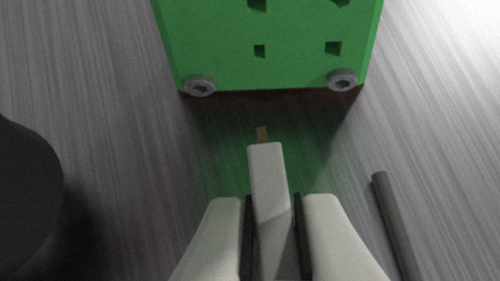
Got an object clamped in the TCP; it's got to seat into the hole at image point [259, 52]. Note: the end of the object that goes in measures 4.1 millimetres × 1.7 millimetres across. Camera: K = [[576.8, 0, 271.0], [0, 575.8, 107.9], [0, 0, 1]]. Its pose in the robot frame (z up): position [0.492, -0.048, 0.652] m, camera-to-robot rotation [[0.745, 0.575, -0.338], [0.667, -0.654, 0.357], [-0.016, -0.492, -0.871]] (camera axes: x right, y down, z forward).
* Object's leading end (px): (261, 132)
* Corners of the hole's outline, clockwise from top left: (253, 45), (264, 44), (265, 58), (254, 59)
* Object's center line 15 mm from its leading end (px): (271, 205)
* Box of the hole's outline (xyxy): [253, 44, 265, 59]
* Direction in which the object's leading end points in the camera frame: [-0.12, -0.83, 0.54]
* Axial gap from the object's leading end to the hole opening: 11.1 mm
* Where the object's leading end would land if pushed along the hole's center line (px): (260, 82)
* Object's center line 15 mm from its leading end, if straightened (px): (263, 208)
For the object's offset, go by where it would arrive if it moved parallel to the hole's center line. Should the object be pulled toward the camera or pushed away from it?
pulled
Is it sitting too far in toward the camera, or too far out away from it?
Too far out away from it
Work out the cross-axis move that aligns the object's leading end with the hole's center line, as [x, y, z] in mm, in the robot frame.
[0.2, 0.1, 10.2]
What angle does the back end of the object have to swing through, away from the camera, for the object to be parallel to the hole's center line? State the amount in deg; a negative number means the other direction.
3
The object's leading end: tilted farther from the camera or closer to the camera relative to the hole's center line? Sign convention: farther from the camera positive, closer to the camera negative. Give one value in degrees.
3
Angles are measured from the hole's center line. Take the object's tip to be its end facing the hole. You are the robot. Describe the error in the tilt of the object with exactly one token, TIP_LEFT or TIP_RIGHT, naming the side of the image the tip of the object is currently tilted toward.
TIP_LEFT
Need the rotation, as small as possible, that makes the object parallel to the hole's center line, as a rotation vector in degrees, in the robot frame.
[2, 2, -5]
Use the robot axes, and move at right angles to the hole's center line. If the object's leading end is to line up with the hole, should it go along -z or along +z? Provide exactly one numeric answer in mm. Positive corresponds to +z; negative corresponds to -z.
10.2
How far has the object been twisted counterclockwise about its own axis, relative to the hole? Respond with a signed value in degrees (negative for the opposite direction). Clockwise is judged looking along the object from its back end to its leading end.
0
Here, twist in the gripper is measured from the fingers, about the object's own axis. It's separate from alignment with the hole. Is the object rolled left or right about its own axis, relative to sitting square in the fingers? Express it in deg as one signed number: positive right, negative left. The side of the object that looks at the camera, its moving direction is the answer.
0
